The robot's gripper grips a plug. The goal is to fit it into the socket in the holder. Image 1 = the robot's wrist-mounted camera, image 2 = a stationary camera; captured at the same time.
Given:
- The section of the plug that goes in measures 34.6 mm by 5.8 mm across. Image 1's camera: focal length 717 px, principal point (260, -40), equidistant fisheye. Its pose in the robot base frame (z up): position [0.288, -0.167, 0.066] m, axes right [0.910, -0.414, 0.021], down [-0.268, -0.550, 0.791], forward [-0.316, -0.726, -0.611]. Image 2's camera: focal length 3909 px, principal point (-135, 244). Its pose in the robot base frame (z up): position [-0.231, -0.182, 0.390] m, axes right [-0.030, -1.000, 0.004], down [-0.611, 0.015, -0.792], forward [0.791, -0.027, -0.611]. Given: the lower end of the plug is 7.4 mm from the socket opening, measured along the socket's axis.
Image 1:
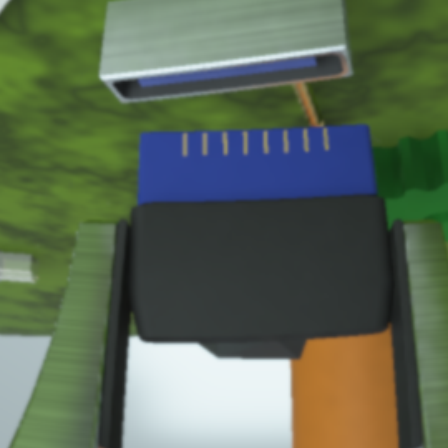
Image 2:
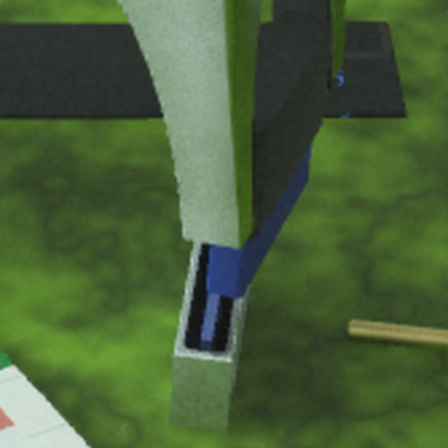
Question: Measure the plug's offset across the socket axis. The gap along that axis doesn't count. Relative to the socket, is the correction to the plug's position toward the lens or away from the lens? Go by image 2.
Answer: Toward the lens
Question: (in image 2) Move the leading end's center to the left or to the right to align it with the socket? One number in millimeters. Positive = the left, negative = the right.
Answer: 6
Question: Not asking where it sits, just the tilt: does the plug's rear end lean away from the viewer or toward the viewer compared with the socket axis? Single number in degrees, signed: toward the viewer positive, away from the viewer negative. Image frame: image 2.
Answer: -1
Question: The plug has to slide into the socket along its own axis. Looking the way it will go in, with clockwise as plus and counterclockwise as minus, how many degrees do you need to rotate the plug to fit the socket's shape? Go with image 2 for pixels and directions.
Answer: -13°
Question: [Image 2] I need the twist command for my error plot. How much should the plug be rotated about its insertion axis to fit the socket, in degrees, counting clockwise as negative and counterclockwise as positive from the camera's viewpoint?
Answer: 13°
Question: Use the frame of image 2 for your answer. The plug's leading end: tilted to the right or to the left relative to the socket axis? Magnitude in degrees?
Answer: left, 1°
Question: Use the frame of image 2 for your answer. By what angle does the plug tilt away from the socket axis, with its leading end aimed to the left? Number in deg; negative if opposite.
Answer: 1
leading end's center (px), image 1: (255, 136)
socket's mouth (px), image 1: (225, 78)
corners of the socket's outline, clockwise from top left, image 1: (109, 81), (338, 52), (344, 74), (124, 100)
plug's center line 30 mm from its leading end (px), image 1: (263, 333)
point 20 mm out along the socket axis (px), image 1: (225, 204)
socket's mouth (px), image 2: (216, 280)
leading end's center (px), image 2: (257, 234)
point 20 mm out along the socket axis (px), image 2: (223, 177)
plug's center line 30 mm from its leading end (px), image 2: (274, 74)
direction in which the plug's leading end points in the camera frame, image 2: [-0.02, 0.80, 0.60]
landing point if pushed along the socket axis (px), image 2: (254, 272)
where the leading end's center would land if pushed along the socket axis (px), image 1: (254, 93)
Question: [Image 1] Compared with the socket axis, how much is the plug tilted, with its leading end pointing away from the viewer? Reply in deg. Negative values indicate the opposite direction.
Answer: -1
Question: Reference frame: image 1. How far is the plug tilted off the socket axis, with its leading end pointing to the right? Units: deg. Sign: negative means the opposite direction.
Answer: -1
